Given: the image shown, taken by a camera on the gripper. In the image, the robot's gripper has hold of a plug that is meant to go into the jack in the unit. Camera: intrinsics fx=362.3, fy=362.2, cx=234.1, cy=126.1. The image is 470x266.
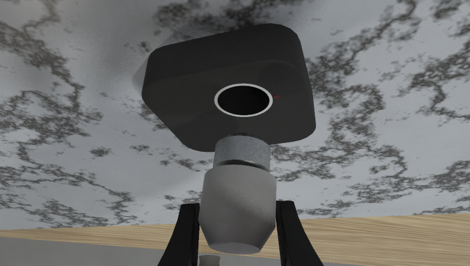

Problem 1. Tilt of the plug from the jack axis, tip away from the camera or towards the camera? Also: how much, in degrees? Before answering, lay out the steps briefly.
If it were straight, the plug would be seen about 62° from end-on
It's seen about 61° from end-on
Its back end leans 62 - 61 = 1° towards the camera, so its tip points away from the camera
So: Away, 1°
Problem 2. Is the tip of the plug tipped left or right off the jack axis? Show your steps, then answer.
Tip at (243, 142)
30 mm back along its center line: (236, 230)
If it were straight, that would be at (242, 230)
The difference has a component of 6.7 px left
At about 3.35 px/mm, that's 6.7 / 3.35 = 2.0 mm
Its back end leans asin(2.0 / 30) = 4° that way, so its tip points right
So: Right
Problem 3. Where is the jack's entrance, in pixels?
(243, 101)
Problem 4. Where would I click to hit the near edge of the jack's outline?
(243, 85)
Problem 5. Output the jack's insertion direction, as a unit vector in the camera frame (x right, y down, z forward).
[0.02, -0.86, 0.51]
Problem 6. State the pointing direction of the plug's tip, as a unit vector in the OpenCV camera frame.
[0.09, -0.85, 0.51]
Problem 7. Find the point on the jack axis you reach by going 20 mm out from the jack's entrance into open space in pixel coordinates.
(242, 150)
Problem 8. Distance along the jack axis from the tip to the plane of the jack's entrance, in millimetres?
16.3 mm
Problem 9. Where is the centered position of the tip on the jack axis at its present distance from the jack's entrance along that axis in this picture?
(242, 140)
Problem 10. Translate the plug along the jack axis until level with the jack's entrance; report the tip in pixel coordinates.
(244, 102)
